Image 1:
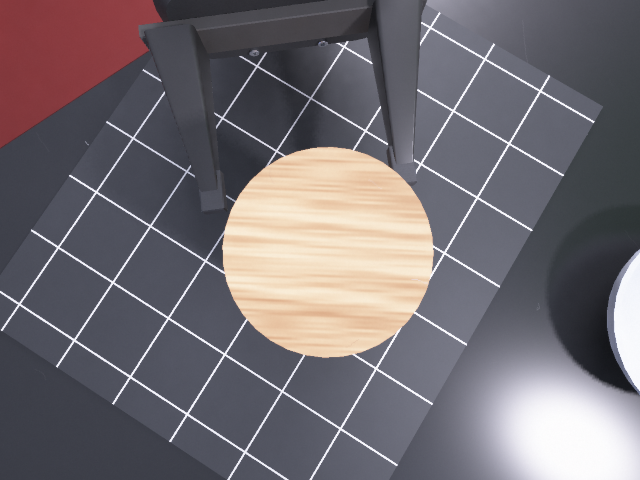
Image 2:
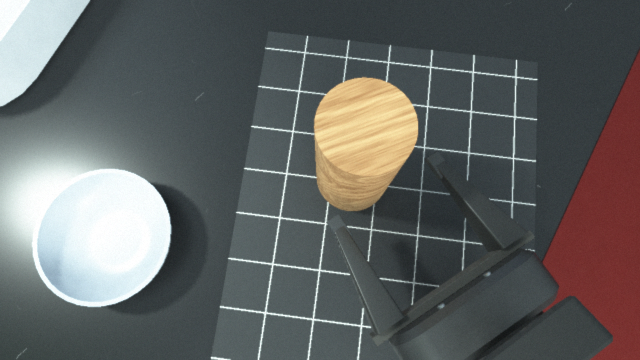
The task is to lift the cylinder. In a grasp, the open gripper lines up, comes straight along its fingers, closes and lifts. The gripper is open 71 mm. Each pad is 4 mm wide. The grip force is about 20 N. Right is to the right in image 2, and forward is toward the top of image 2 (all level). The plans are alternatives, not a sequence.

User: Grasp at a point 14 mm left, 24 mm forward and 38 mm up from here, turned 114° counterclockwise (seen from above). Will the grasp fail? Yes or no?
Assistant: No

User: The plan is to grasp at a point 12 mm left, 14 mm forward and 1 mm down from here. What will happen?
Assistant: It's held firmly, and lifts cleanly.

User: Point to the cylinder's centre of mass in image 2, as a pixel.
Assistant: (357, 155)

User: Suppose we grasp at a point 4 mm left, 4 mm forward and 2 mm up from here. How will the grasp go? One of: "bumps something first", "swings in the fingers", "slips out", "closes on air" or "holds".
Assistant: slips out

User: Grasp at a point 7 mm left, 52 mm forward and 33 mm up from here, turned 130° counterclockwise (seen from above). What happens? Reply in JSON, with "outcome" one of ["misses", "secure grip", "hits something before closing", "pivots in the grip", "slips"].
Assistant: {"outcome": "misses"}

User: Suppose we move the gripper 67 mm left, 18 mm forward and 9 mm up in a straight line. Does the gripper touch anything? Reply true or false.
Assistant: true

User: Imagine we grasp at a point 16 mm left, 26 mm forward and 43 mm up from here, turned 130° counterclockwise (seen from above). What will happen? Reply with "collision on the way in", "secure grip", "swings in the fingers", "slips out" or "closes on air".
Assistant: secure grip

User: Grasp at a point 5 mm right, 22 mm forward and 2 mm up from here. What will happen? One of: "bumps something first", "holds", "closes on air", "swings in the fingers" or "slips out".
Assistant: bumps something first

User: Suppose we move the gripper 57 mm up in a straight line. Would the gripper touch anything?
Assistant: No

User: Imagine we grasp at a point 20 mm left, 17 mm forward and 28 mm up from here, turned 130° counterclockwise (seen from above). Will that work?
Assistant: Yes
